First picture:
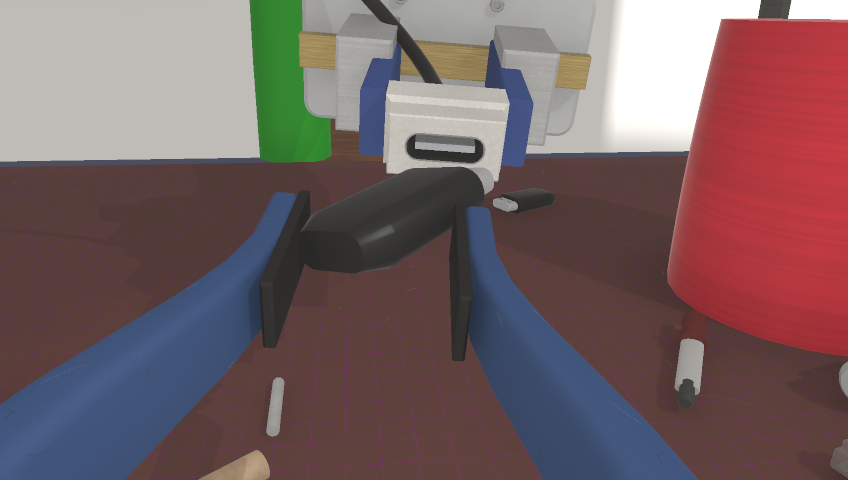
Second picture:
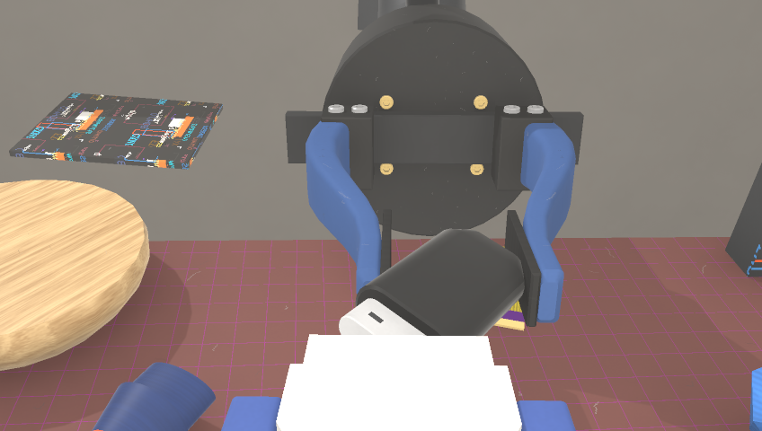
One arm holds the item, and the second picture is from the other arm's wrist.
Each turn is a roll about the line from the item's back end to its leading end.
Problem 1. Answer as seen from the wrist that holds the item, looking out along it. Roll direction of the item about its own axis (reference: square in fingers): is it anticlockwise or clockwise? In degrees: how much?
Anticlockwise, 18°

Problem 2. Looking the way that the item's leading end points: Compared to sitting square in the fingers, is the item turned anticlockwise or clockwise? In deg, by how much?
Anticlockwise, 18°

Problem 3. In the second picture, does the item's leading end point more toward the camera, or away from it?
Toward

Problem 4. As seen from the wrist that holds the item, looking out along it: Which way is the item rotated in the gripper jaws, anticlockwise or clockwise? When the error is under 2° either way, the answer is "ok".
Anticlockwise

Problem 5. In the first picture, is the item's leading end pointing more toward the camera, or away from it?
Away
